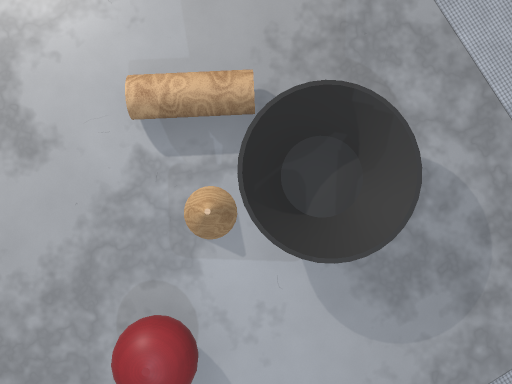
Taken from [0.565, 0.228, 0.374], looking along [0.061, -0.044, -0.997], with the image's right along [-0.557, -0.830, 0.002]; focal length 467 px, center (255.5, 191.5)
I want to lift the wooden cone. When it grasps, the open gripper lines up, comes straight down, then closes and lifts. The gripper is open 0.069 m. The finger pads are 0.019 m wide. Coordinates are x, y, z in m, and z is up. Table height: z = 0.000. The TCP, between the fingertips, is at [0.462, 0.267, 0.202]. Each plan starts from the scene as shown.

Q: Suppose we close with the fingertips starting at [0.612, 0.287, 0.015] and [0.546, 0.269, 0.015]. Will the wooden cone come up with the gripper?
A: No.

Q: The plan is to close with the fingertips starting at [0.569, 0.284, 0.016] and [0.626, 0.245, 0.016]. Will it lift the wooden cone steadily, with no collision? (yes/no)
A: no
